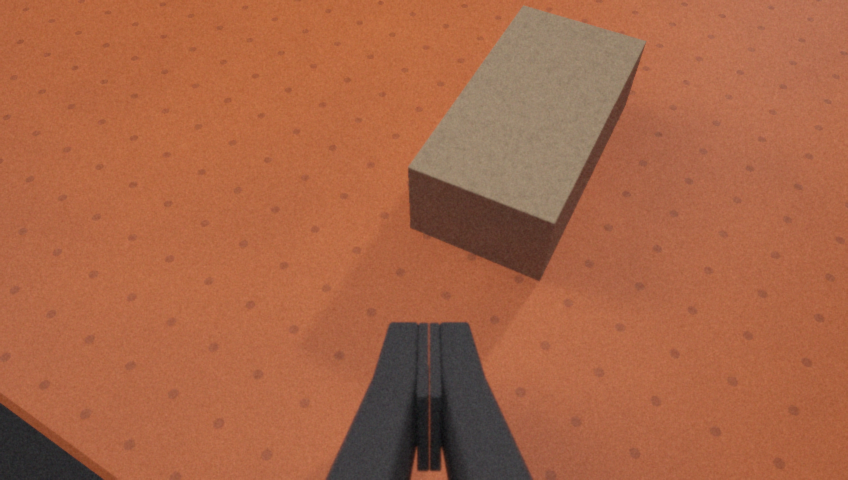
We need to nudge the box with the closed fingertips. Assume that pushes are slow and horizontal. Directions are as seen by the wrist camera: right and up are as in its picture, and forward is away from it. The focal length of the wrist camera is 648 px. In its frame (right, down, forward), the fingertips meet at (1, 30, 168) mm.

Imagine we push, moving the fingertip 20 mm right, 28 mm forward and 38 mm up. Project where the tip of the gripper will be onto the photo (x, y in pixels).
(494, 211)

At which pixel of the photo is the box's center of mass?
(530, 132)

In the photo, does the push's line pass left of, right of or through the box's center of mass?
Through it

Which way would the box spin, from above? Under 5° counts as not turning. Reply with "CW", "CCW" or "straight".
straight
